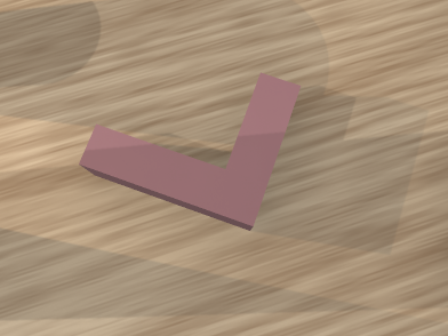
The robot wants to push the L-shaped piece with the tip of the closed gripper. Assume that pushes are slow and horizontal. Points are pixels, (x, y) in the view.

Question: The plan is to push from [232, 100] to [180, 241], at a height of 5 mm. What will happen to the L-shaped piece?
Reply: It slides along with almost no turn.
